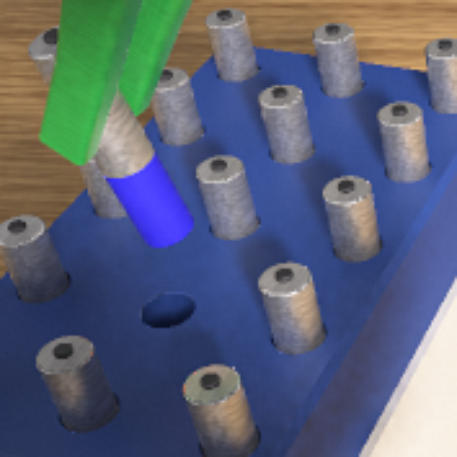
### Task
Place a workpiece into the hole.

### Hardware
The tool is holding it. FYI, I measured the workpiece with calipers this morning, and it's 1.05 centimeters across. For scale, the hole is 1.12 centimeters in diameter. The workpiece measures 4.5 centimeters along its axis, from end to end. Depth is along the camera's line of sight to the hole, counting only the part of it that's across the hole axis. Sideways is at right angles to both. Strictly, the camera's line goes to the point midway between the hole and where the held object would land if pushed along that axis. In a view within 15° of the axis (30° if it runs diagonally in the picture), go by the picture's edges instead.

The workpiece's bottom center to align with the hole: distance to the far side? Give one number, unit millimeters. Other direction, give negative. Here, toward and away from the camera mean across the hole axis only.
+6
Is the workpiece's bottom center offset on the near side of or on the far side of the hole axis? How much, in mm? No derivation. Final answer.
6 mm to the near side
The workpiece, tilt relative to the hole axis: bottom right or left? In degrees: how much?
11 degrees right
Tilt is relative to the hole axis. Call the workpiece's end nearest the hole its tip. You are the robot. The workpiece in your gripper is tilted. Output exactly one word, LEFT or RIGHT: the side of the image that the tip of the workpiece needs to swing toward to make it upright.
LEFT
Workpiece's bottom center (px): (169, 230)
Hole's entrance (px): (167, 309)
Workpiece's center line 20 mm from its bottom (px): (122, 150)
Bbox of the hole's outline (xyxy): [141, 292, 194, 327]
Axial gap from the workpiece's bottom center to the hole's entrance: 23 mm
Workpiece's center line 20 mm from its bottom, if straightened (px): (141, 145)
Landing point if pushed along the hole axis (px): (198, 318)
